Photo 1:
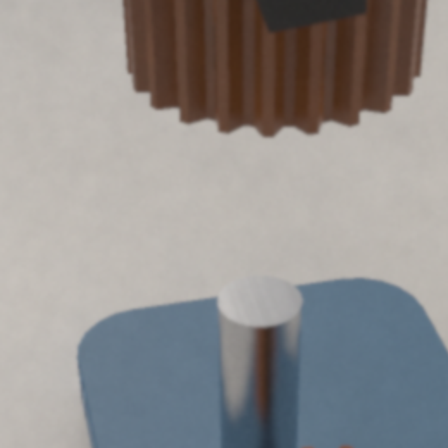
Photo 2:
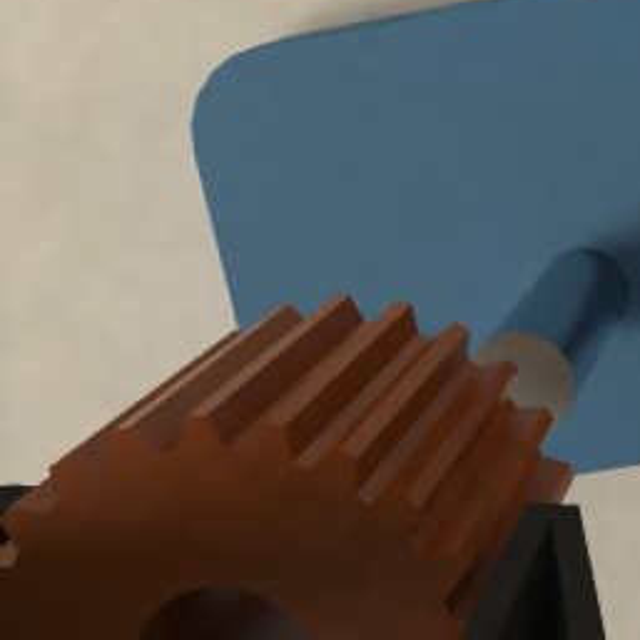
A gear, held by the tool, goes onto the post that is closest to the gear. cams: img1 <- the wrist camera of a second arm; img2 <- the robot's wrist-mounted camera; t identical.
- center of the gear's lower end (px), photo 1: (273, 63)
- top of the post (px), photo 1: (259, 300)
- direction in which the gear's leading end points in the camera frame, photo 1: [0.03, 0.76, 0.64]
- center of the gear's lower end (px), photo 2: (362, 506)
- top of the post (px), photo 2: (519, 386)
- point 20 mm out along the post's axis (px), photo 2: (459, 474)
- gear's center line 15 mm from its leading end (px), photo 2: (282, 606)
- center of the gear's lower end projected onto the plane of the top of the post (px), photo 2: (471, 369)
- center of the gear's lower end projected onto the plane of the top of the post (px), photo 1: (270, 278)

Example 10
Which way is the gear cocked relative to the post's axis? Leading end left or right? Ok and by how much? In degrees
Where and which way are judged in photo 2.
0 deg

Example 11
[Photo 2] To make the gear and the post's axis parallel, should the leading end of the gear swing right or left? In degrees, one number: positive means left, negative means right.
0

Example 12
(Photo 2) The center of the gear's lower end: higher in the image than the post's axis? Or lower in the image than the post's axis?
higher

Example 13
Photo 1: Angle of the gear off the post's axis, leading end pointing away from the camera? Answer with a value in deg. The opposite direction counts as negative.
0
